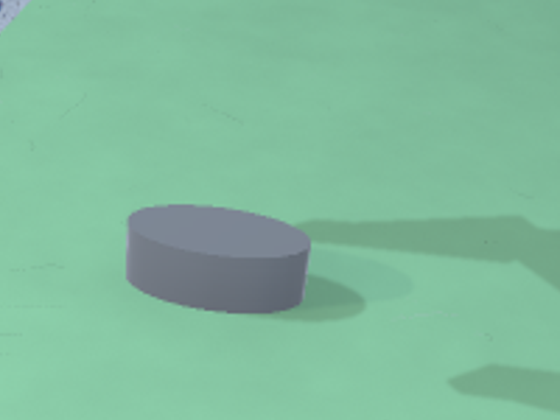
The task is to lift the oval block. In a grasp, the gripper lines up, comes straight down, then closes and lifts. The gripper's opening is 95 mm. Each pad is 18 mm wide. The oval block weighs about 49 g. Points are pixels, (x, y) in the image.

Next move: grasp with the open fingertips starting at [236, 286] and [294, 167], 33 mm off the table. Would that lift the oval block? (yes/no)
no
